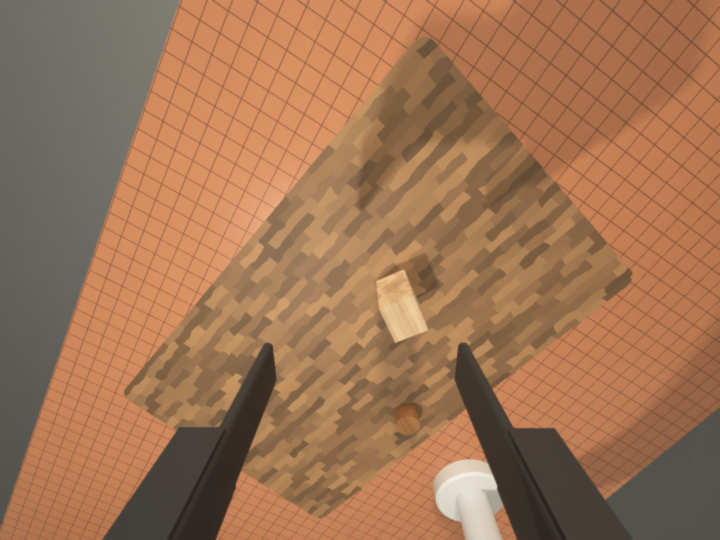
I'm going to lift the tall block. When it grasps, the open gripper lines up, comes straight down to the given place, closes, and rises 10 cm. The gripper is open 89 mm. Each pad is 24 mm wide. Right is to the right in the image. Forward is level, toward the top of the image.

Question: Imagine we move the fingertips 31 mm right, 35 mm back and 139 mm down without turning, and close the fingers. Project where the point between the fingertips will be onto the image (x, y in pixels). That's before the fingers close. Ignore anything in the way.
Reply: [398, 304]

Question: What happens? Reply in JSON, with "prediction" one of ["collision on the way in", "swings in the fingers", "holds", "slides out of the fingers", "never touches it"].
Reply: {"prediction": "holds"}

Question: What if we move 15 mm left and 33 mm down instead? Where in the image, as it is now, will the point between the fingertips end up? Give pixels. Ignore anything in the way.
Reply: [339, 328]

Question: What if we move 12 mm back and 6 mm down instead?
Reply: [365, 375]

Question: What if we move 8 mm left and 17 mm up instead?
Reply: [347, 386]

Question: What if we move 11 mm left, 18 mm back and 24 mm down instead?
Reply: [345, 362]

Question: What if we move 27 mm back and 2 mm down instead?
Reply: [364, 404]

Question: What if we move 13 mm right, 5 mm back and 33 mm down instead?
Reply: [386, 336]

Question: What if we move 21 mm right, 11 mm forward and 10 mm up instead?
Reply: [412, 355]
